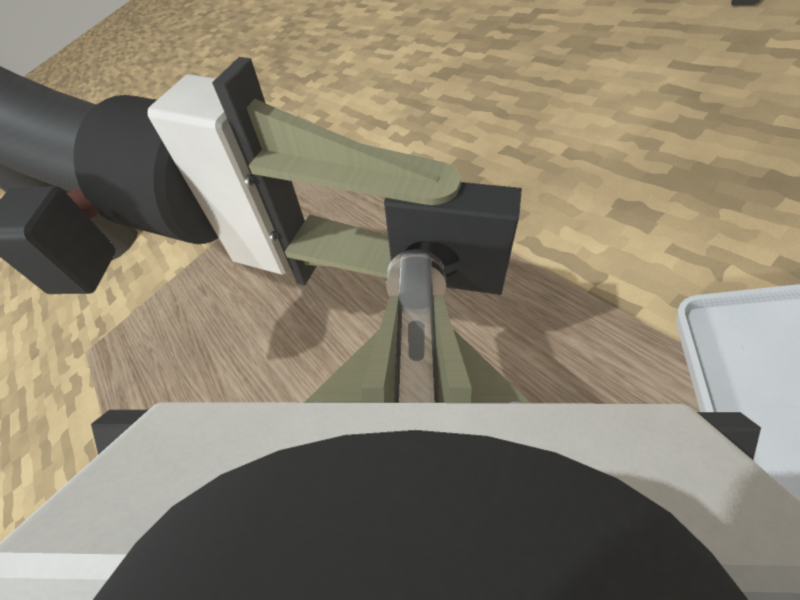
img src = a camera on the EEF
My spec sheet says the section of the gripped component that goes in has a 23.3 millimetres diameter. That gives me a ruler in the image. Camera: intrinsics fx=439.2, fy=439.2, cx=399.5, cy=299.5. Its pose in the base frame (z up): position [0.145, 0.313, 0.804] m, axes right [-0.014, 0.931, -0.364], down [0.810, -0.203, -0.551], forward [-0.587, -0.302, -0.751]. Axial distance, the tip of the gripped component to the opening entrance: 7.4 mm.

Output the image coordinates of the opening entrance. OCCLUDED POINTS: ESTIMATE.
(431, 260)
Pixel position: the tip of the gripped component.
(416, 271)
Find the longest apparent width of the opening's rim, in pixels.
57 px
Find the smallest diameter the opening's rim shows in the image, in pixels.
36 px
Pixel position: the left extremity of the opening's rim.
(403, 253)
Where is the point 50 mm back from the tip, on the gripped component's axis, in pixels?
(416, 366)
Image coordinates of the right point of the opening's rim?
(459, 266)
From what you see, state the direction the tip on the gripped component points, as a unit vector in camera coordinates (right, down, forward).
[0.02, -0.66, 0.75]
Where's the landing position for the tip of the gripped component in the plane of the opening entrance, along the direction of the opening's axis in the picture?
(419, 258)
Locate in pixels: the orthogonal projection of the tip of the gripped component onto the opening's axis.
(428, 274)
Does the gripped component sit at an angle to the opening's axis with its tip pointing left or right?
Left
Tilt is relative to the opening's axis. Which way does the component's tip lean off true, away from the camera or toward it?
Away
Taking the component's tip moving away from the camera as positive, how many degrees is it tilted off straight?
16°
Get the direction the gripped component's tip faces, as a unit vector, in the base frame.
[-0.98, -0.07, -0.21]
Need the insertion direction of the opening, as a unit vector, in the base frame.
[-0.98, 0.20, -0.04]
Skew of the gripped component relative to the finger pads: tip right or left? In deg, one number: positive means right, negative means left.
0
